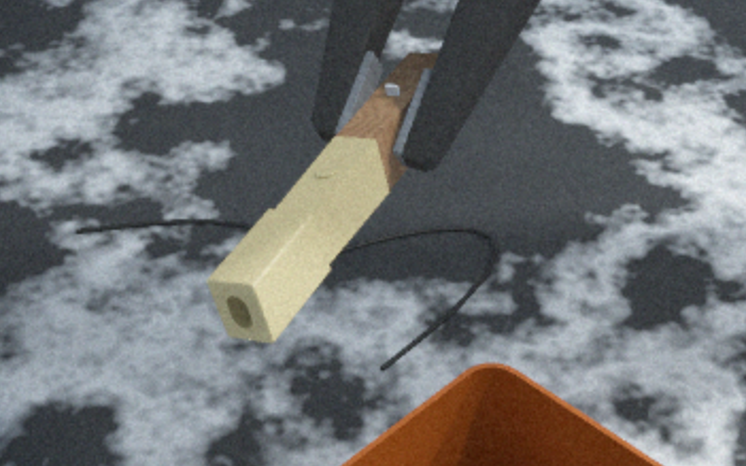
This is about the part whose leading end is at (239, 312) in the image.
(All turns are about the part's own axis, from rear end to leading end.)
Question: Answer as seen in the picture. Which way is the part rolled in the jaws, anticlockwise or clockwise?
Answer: Anticlockwise
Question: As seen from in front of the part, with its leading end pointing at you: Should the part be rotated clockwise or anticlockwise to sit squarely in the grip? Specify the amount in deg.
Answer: 14 degrees clockwise
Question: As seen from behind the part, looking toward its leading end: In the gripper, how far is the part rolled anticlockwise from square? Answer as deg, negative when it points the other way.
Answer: -14
